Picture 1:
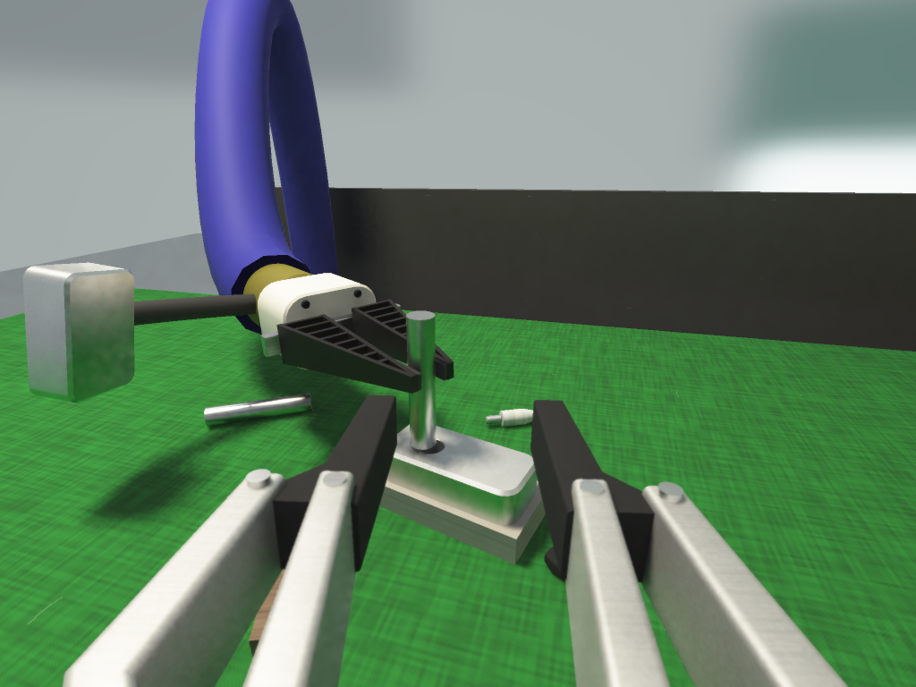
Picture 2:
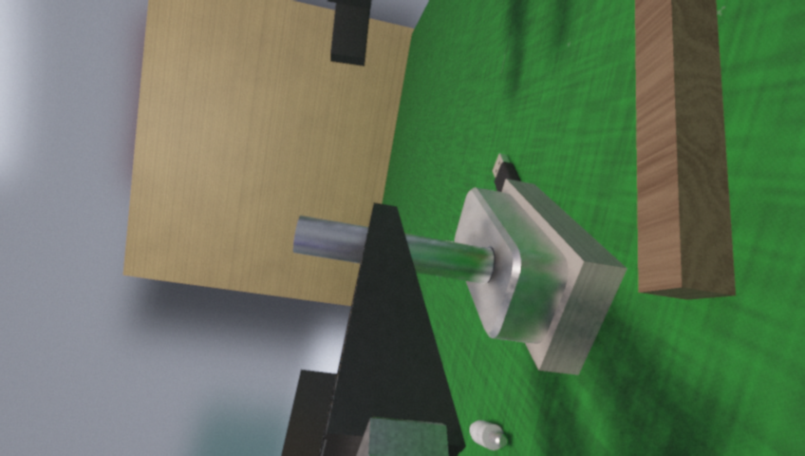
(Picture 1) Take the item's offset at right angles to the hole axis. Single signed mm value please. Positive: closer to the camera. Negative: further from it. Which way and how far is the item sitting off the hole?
-1.0

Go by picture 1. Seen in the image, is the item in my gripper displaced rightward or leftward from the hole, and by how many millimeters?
Leftward, 3.9 mm

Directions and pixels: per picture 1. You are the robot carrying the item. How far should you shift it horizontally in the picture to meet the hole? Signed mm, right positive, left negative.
+3.9 mm
